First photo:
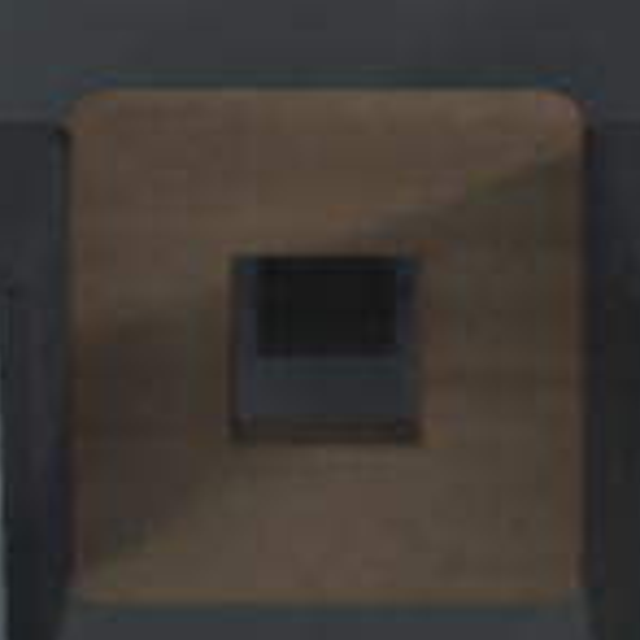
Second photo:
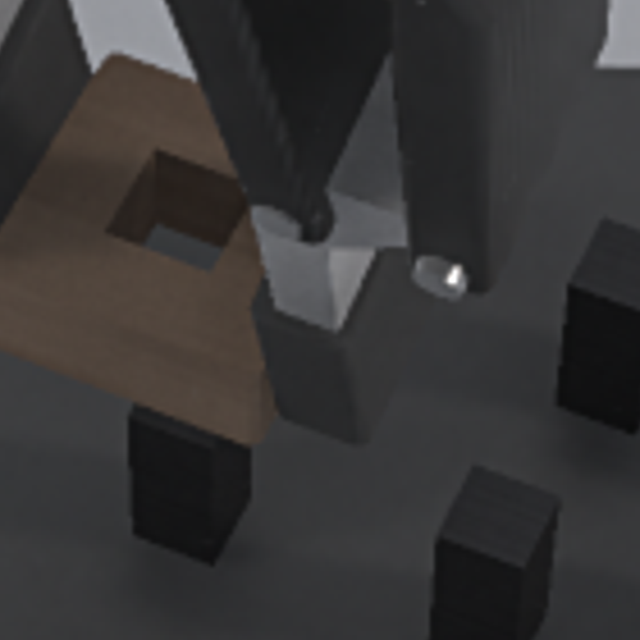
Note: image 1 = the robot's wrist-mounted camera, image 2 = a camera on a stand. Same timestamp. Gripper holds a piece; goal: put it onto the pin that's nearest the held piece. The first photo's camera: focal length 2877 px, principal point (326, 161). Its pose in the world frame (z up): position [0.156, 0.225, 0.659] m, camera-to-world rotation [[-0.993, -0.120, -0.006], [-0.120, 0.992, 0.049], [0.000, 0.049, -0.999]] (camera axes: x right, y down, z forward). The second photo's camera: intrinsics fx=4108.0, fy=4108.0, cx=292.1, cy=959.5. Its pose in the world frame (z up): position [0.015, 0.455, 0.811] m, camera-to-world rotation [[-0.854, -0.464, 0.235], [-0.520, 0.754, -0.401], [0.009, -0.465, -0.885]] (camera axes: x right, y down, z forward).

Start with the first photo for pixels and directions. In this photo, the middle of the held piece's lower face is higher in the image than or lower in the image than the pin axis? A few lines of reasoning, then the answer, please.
Leading end at (326, 328), pin at (326, 288)
Gap along the axis ≈ 20.2 mm
Pushed straight on, it lands at (326, 298)
Its miss has a component of 9.5 px toward the bottom of the picture
Scale that way ≈ 14.09 px/mm
Offset = 9.5 / 14.09 = 0.7 mm
Answer: Lower
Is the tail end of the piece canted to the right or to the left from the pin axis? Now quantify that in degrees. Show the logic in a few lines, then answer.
Leading end at (326, 328)
10 mm back along its center line: (326, 346)
If it were straight, that would be at (325, 346)
The difference has a component of 0.7 px to the right
At about 16.59 px/mm, that's 0.7 / 16.59 = 0.0 mm
Its tail end leans asin(0.0 / 10) = 0° that way
Answer: 0°
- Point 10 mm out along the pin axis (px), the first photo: (326, 302)
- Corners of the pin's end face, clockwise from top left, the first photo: (256, 219), (395, 219), (395, 357), (256, 357)
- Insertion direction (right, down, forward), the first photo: [0.00, -0.05, 1.00]
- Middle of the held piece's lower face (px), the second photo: (183, 285)
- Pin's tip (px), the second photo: (189, 397)
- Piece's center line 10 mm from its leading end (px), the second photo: (182, 223)
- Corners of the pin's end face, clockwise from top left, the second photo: (166, 347), (251, 379), (211, 449), (126, 416)
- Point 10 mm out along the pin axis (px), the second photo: (187, 340)
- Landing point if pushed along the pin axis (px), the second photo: (186, 402)
